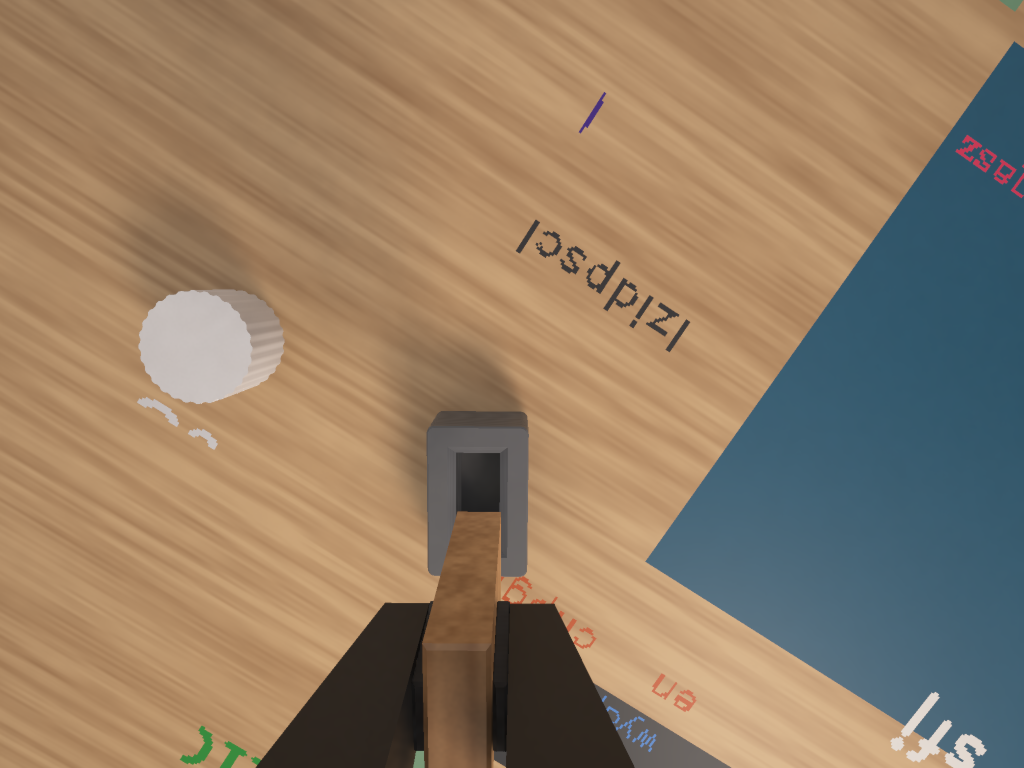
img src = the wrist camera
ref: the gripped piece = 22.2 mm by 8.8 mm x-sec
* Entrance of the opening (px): (477, 503)
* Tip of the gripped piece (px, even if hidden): (479, 563)
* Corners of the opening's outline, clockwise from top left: (455, 454), (499, 455), (499, 550), (455, 550)
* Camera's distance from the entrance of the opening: 17.4 cm
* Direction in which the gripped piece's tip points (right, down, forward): [0.01, -0.14, 0.99]
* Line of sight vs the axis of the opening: 18°
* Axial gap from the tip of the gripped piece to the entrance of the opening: 28.7 mm
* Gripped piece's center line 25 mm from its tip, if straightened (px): (471, 620)
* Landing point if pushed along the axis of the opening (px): (486, 517)

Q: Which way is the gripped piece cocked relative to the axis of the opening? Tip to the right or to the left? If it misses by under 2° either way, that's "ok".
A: ok

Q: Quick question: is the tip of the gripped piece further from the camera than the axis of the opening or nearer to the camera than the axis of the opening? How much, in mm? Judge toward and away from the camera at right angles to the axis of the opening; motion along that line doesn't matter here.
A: 3.2 mm further
